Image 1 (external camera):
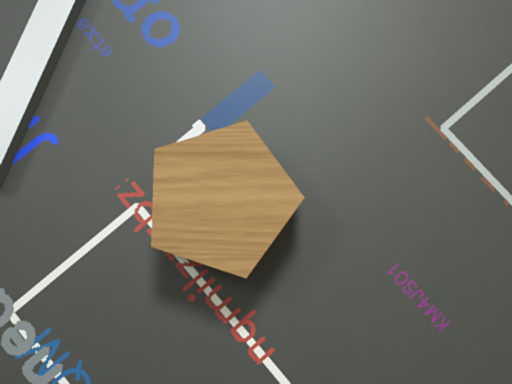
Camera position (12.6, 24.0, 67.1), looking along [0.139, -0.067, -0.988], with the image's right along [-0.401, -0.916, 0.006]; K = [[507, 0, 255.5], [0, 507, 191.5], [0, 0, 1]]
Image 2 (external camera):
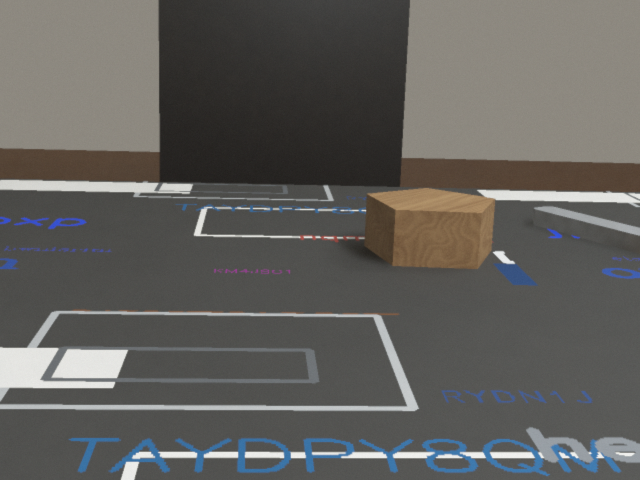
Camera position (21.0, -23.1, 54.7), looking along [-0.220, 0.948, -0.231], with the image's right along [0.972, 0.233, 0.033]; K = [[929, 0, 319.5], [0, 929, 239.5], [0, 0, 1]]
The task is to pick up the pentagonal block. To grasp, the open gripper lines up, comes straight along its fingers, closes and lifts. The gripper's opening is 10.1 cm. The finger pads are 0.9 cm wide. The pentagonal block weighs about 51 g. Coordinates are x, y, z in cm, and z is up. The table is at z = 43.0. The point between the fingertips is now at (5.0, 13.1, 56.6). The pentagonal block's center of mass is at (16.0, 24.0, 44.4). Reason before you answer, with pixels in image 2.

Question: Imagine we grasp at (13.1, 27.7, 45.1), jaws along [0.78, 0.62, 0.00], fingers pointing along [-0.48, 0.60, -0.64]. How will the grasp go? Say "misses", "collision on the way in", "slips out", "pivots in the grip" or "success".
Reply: Open fingertips: (306, 201) and (464, 192)
Their height above the table: 2.1 cm
Way in: clear.
The fingers overlap it by 1.6 cm from their tips.
They meet a corner or a slope.
That's too steep for friction to hold.
Answer: slips out
